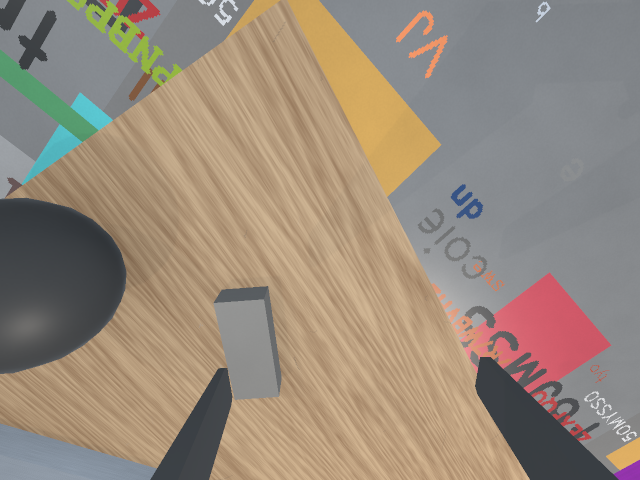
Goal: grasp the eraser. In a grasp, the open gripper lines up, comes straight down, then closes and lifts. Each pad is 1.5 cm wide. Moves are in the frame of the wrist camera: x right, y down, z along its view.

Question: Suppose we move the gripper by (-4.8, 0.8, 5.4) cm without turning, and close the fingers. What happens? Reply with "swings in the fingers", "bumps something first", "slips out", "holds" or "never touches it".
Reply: holds
